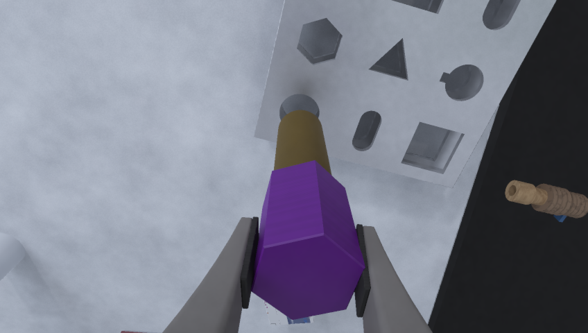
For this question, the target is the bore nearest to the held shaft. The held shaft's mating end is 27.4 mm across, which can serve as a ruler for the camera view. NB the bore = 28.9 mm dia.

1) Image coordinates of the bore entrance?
(299, 113)
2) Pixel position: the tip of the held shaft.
(300, 130)
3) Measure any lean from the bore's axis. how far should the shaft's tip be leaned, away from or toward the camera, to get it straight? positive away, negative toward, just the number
-2°
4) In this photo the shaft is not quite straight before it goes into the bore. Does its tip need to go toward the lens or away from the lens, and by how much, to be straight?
Toward the lens, 2°
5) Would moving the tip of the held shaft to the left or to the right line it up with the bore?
Left
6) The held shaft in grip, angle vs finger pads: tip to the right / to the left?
Left
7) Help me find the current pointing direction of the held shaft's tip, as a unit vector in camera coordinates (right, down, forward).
[0.00, -0.44, 0.90]
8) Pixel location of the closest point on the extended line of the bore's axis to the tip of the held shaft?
(297, 133)
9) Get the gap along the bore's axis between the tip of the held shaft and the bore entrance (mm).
37.6 mm
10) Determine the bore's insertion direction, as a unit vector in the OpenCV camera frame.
[0.05, -0.47, 0.88]
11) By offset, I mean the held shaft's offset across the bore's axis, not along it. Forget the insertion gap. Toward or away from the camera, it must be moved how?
Away from the camera
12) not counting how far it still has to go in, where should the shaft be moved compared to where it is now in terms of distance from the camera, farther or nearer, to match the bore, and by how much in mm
farther, 2.5 mm
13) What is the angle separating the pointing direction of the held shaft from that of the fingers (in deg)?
10 degrees
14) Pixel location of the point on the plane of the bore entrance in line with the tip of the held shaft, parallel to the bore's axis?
(302, 110)
